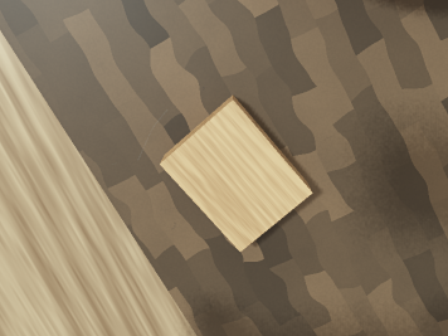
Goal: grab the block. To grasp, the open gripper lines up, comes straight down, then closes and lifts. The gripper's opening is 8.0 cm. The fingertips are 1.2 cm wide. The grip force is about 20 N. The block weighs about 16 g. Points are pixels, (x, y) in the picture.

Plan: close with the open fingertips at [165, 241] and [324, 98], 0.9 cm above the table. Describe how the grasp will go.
It's held firmly, and lifts cleanly.
